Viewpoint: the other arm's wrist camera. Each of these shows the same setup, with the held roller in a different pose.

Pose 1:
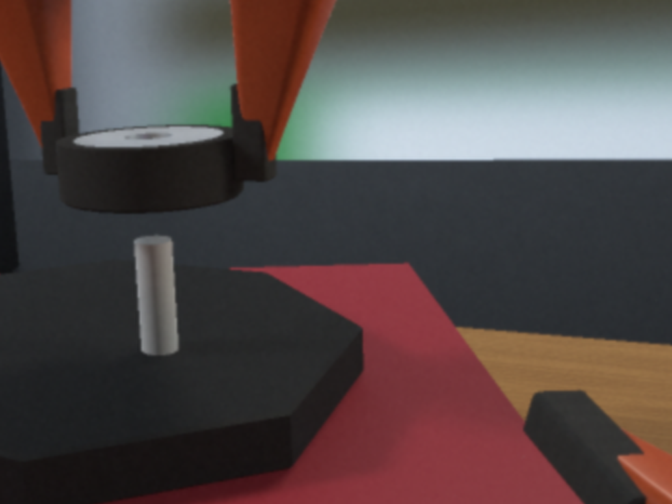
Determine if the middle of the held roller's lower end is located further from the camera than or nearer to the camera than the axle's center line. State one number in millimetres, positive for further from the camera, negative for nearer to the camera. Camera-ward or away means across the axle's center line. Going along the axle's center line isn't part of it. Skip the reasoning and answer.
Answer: 0

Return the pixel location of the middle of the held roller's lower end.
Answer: (150, 194)

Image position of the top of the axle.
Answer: (152, 240)

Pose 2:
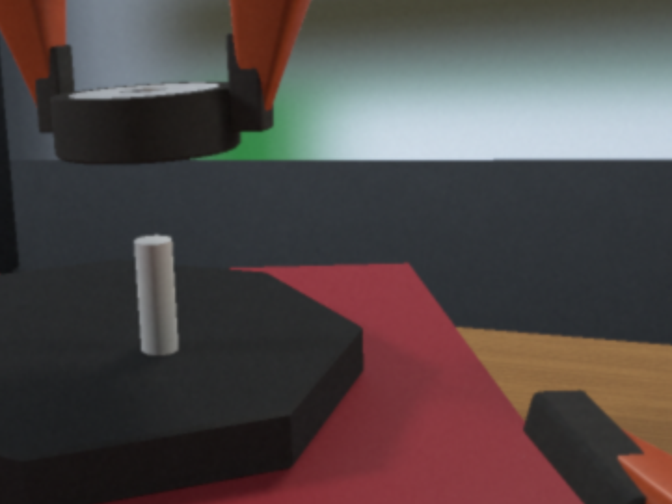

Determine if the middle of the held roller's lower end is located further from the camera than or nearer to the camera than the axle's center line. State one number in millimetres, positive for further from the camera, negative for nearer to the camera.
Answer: 0

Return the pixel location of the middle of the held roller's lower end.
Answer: (147, 150)

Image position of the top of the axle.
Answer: (152, 240)

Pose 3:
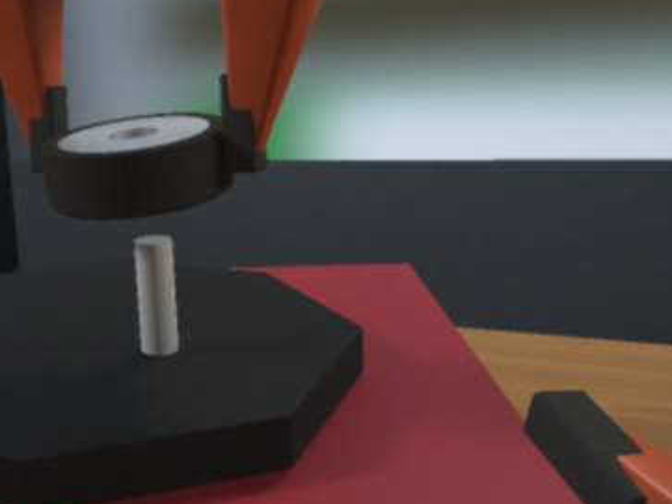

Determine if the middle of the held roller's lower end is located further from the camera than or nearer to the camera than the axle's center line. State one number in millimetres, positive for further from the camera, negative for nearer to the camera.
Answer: -3

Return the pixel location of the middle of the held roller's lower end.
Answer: (140, 191)

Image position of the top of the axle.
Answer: (152, 240)

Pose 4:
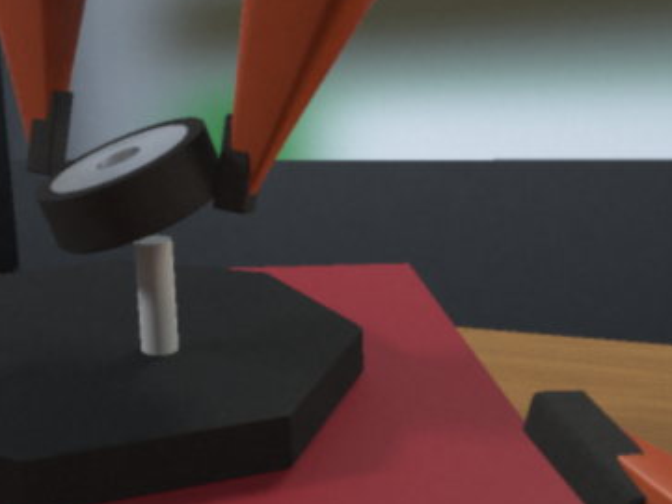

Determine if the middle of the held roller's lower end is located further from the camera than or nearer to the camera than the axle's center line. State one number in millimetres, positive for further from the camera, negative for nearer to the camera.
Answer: +1

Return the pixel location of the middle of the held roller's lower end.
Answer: (141, 210)

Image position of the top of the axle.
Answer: (152, 240)

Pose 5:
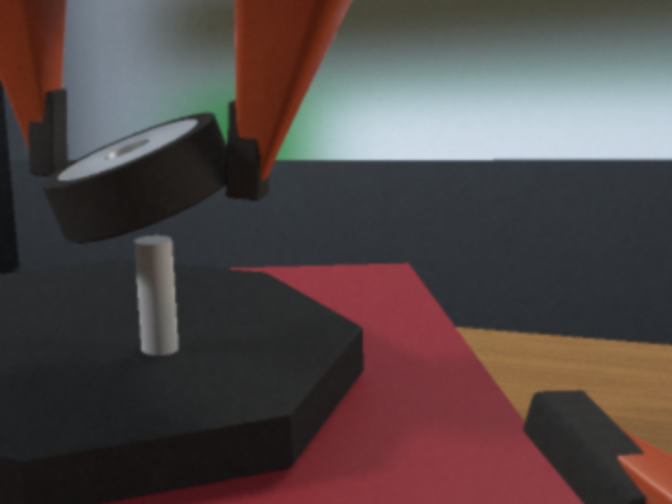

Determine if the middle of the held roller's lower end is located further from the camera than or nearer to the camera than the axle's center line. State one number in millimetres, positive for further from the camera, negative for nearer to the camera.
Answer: -2

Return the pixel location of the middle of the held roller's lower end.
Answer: (149, 203)

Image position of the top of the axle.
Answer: (152, 240)

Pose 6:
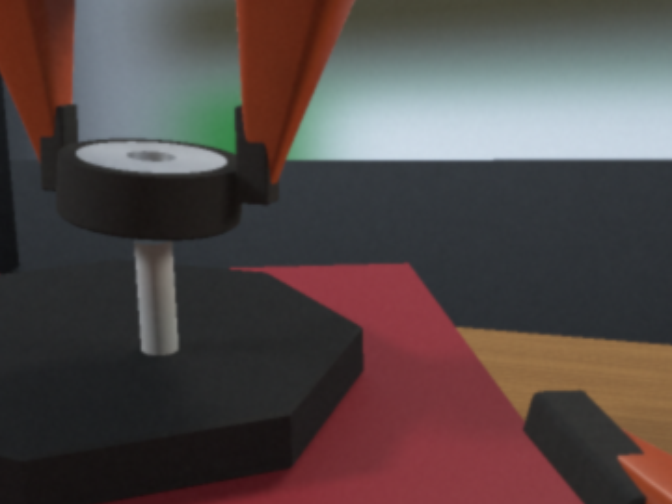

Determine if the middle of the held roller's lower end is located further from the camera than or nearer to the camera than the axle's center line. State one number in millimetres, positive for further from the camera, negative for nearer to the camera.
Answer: -2

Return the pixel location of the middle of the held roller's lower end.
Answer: (147, 214)

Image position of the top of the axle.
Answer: (152, 240)

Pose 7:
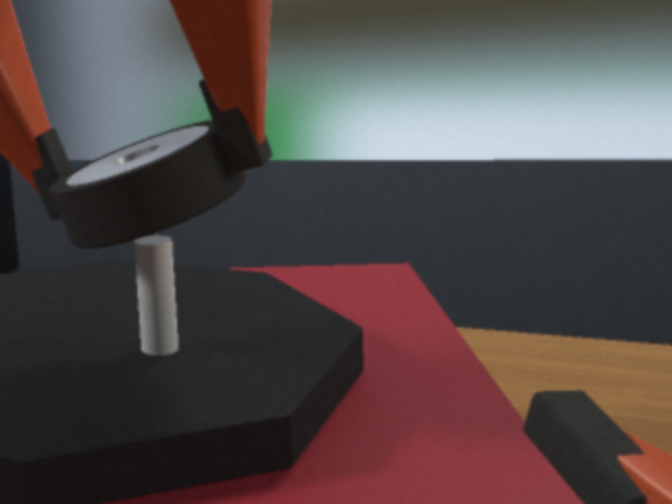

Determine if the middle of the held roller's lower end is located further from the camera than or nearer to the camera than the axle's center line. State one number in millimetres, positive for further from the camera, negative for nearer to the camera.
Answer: -4

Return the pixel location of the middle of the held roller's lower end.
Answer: (158, 210)

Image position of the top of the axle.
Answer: (152, 240)

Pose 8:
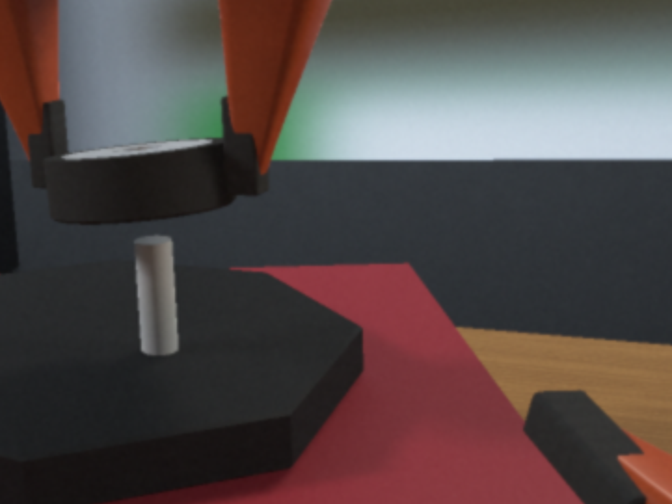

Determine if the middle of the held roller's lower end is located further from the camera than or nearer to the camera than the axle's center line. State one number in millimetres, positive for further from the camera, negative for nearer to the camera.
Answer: -4

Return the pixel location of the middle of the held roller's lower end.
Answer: (142, 208)

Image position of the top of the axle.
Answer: (152, 240)
